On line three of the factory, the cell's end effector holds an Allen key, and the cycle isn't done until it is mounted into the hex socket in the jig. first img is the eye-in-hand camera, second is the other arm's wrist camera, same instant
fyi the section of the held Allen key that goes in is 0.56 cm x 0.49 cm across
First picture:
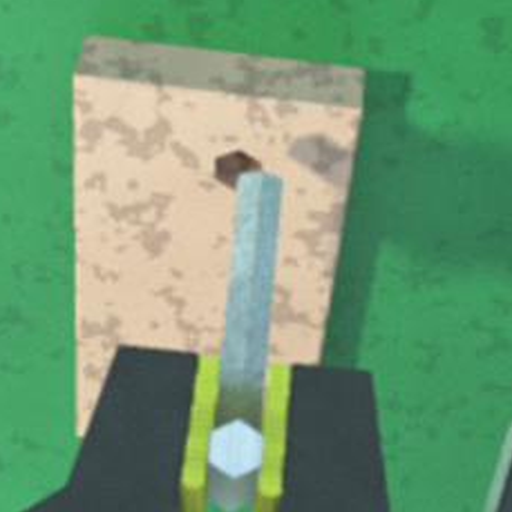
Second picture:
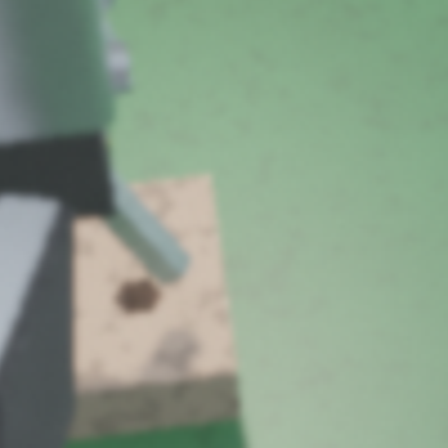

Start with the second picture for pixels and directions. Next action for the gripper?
Swing the Allen key's rear end 25 degrees to the right, pivoting on its tip. Move the Allen key 4.6 mm to the left and 3.0 mm away from the viewer. Then guide it straight in.
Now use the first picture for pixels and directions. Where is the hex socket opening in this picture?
(237, 170)
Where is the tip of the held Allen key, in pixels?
(261, 180)
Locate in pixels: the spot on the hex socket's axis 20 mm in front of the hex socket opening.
(222, 284)
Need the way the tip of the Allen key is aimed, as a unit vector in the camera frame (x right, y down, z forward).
[0.07, -0.93, 0.37]
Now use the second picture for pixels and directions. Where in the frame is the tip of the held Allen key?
(173, 268)
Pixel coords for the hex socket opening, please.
(137, 296)
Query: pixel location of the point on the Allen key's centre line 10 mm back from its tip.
(128, 219)
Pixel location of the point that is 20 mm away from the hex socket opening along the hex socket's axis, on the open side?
(117, 177)
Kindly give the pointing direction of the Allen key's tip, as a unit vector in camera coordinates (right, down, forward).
[0.40, 0.50, 0.77]
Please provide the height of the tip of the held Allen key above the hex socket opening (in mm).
7.2
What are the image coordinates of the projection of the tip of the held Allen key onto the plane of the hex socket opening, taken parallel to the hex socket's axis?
(179, 309)
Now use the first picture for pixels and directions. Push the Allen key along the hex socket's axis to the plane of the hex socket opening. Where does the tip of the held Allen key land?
(265, 141)
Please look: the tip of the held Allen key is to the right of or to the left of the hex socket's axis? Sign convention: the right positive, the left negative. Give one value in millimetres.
2.8
